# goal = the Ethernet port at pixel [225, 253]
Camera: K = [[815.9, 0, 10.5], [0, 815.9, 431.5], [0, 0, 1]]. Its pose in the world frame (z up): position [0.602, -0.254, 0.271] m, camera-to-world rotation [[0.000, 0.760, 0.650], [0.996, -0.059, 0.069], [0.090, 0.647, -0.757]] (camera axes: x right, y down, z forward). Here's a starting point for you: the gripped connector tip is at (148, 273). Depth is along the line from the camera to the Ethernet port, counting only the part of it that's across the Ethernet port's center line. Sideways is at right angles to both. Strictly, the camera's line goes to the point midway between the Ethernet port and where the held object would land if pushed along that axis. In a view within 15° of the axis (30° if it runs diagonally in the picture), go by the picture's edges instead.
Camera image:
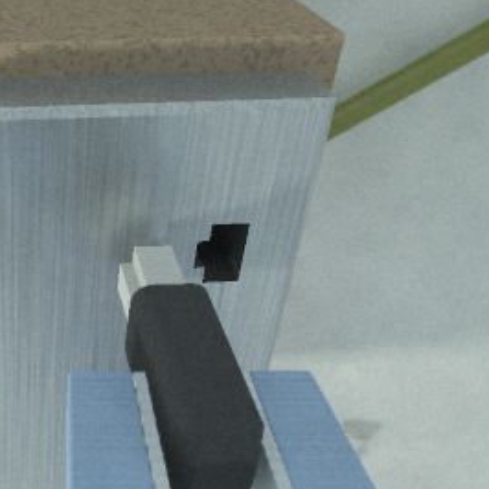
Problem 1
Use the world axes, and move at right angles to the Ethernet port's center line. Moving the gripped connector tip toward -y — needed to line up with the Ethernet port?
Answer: no
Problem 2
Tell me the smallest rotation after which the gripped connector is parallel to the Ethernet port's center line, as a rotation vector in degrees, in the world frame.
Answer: [-2, -2, 0]
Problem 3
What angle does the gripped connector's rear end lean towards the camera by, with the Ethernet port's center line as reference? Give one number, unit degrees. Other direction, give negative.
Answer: -1
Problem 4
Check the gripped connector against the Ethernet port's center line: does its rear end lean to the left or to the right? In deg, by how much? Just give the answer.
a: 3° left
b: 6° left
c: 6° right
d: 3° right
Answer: a
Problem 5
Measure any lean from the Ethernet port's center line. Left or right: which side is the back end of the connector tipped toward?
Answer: Left
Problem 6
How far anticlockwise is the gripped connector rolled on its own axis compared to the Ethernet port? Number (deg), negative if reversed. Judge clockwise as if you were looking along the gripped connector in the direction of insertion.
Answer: 0
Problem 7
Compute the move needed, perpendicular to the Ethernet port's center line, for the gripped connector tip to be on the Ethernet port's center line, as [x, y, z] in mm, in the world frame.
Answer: [-0.5, 15.8, 0.0]
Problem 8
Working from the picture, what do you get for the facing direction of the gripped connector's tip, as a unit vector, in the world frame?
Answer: [-0.04, 0.03, -1.00]
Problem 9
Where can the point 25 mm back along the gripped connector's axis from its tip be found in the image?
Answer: (177, 357)
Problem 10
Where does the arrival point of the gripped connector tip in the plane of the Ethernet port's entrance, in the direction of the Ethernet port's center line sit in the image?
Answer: (142, 259)
